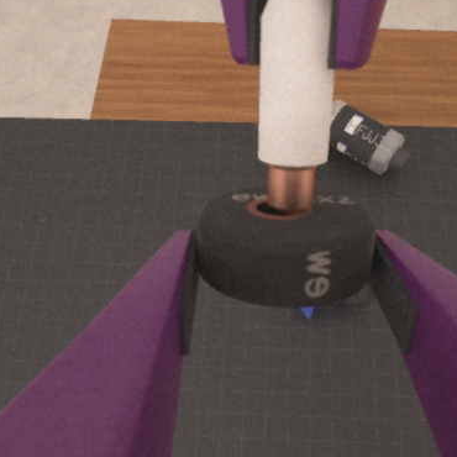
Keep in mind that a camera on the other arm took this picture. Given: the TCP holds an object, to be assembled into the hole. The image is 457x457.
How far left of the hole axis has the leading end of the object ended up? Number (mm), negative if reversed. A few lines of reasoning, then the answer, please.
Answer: Tip at (289, 208), hole at (279, 208)
Gap along the axis ≈ 0.3 mm
Pushed straight in, it lands at (289, 209)
Its miss has a component of 10.5 px right
Scale that way ≈ 3.62 px/mm
Offset = 10.5 / 3.62 = 2.9 mm
Answer: -2.9
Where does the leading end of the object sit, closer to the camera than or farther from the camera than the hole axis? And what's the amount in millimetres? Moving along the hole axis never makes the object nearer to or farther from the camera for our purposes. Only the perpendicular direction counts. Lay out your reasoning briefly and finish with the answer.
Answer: Tip at (289, 208), hole at (279, 208)
Gap along the axis ≈ 0.3 mm
Pushed straight in, it lands at (289, 209)
Its miss has a component of 1.4 px closer to the camera
Scale that way ≈ 1.19 px/mm
Offset = 1.4 / 1.19 = 1.2 mm
Answer: closer, 1.2 mm
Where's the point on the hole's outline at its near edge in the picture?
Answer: (278, 216)
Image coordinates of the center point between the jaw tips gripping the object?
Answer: (299, 66)
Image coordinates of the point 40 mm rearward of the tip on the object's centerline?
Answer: (298, 48)
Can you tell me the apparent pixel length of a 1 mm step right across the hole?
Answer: 3.6
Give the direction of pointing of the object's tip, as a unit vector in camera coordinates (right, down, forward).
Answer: [-0.02, 0.90, 0.43]
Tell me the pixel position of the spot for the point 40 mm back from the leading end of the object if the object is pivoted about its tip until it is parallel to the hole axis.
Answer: (298, 48)
